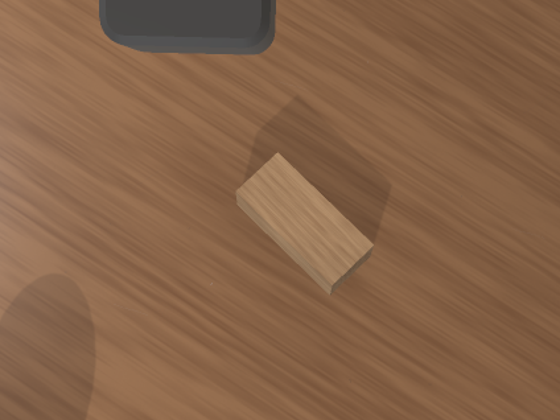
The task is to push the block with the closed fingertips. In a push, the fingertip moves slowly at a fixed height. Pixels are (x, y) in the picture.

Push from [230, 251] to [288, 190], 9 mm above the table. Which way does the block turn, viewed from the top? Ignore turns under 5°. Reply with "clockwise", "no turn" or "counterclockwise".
clockwise
